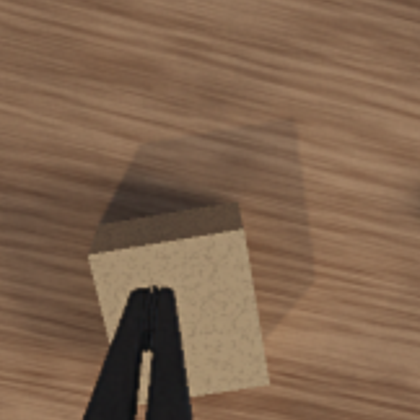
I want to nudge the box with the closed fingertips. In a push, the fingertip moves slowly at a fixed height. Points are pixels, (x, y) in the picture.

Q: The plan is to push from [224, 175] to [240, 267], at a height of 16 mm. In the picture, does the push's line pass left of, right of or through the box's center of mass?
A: Right of it

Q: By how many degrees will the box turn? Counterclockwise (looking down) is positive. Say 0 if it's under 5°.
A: -19
